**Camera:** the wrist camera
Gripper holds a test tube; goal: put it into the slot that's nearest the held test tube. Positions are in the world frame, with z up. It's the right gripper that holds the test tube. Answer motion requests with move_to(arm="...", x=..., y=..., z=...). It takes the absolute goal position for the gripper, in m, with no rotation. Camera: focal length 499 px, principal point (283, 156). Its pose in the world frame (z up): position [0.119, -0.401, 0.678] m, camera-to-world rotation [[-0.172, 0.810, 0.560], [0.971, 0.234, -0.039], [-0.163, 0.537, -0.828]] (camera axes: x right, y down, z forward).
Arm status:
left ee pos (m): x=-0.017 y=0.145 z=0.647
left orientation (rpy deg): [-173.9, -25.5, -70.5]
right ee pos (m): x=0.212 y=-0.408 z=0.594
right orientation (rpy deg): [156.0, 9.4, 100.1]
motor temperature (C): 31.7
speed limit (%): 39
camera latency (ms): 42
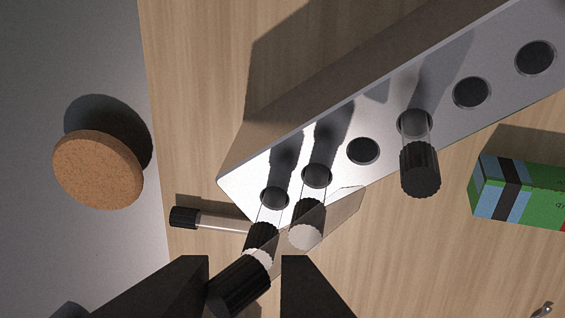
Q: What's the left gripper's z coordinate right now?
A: 0.647 m
